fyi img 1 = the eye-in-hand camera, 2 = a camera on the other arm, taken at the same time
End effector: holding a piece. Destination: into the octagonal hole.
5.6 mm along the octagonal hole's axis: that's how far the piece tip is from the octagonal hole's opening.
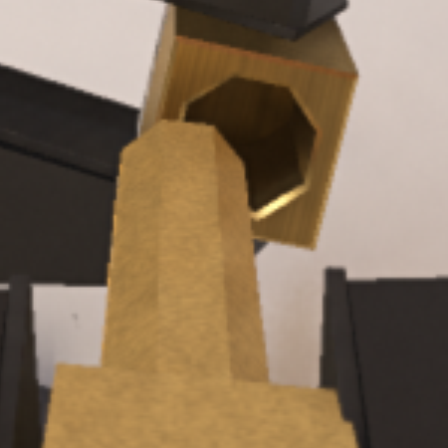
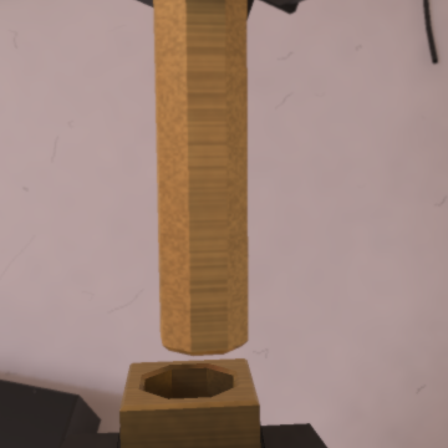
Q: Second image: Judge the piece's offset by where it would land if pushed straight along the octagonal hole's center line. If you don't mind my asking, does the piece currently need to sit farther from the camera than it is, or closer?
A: farther
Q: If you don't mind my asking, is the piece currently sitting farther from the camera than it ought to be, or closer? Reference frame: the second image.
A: closer
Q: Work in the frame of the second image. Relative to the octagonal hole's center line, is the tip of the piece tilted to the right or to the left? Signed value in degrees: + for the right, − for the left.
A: -1
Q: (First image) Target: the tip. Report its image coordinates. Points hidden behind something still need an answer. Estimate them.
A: (179, 177)
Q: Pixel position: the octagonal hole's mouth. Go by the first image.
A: (246, 146)
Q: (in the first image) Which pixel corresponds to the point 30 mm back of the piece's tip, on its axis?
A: (181, 363)
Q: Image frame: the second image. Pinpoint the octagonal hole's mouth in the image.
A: (189, 379)
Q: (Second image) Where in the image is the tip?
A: (203, 344)
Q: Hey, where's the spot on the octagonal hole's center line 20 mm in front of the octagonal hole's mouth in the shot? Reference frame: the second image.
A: (184, 204)
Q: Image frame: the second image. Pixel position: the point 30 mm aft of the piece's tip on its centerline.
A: (200, 53)
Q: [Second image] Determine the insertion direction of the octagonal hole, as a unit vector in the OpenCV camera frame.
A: [0.02, 0.99, 0.13]
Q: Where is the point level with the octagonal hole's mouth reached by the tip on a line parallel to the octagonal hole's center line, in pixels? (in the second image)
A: (204, 395)
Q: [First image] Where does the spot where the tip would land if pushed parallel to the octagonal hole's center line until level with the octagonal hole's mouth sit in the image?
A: (179, 153)
